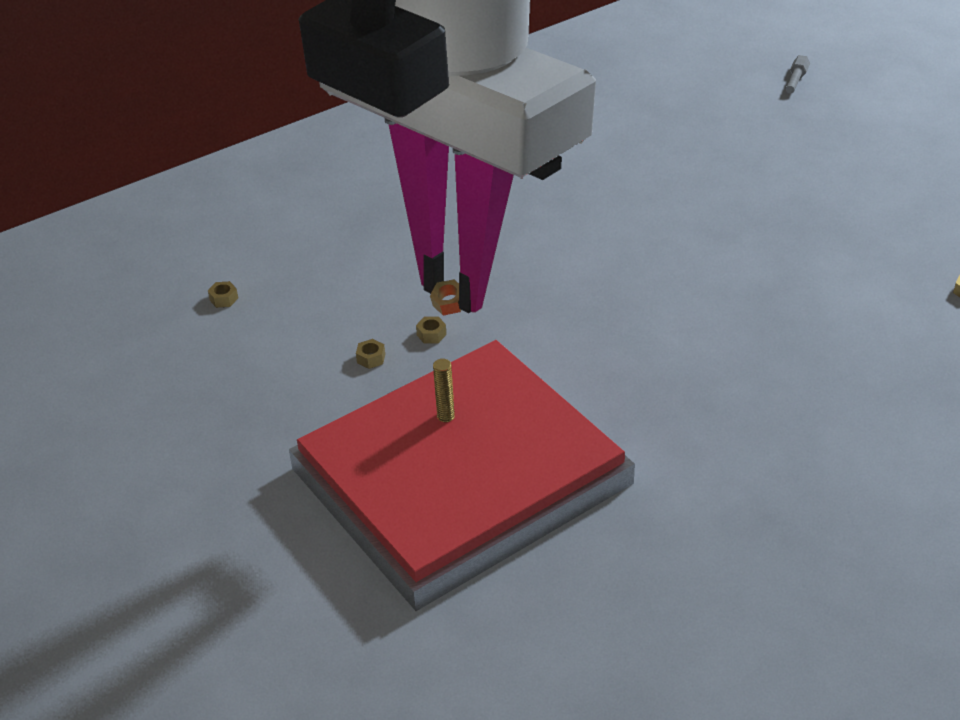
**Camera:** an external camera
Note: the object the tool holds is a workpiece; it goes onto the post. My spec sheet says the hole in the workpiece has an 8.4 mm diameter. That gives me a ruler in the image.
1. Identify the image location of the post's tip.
[442, 364]

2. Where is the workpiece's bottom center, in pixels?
[450, 302]

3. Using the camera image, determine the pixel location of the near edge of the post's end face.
[442, 370]

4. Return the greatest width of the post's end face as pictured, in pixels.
18 px

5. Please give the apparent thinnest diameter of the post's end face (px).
12 px

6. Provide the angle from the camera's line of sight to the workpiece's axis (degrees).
41.5 degrees

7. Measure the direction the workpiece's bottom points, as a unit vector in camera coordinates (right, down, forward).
[0.17, 0.60, 0.78]

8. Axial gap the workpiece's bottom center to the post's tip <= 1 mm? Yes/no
no

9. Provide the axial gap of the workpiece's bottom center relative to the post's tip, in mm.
28 mm

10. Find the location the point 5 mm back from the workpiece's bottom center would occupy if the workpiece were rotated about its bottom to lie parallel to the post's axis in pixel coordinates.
[449, 293]

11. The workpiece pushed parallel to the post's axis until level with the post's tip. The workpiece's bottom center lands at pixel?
[453, 353]

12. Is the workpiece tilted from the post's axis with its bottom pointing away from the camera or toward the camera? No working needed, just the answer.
away

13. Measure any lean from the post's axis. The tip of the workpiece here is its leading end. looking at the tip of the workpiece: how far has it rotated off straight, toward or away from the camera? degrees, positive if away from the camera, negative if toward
+10.0°

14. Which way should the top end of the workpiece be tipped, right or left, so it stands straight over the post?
It should be tipped right.

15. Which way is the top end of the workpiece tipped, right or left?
It's tipped left.

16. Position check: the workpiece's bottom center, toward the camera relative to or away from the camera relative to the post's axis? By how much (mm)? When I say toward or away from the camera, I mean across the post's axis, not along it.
away, 6 mm

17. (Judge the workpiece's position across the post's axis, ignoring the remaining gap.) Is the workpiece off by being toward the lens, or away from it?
Away from the lens, 6 mm.
